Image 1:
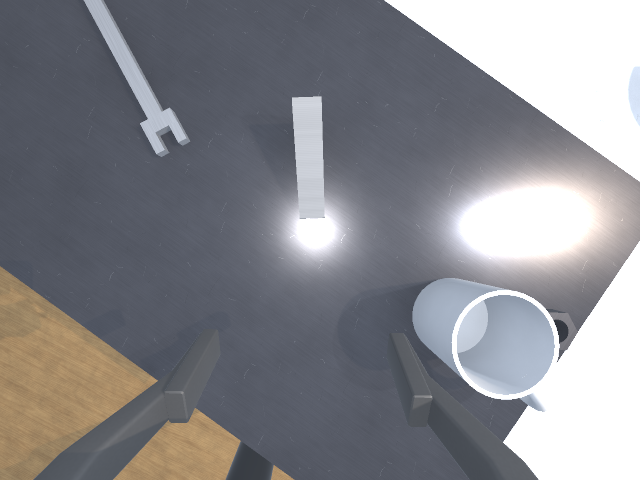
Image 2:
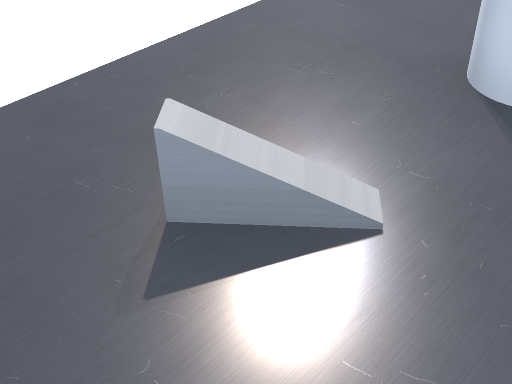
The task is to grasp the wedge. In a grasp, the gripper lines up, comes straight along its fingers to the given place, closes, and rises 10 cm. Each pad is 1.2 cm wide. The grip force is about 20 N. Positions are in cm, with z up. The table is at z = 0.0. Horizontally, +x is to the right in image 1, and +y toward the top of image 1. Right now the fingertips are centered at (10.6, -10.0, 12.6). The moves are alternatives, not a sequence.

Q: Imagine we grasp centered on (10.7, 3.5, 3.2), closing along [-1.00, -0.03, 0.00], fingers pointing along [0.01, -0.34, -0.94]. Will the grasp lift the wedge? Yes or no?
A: Yes

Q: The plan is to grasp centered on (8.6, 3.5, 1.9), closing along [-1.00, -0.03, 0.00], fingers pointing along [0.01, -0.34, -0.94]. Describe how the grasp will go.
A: It's held firmly, and lifts cleanly.

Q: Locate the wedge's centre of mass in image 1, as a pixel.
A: (309, 150)

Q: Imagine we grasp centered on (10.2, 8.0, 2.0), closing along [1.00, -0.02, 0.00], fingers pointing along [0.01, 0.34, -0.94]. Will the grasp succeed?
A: No.

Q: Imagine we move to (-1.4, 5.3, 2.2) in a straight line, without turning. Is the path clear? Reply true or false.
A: true

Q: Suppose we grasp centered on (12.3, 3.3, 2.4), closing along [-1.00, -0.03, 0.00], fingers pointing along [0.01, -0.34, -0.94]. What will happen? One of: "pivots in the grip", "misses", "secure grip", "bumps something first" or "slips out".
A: secure grip

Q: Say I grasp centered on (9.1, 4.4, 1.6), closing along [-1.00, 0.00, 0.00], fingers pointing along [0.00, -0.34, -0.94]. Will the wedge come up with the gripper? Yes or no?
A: Yes

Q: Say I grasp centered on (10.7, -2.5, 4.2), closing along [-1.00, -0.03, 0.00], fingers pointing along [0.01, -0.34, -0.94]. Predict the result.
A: The fingers miss it, and close on air.

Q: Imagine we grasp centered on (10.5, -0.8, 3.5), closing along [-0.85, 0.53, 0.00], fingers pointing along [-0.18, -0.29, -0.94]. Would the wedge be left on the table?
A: Yes

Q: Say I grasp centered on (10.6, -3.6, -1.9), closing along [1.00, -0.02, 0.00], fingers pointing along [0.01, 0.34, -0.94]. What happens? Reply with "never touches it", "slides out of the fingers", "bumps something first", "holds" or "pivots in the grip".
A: bumps something first
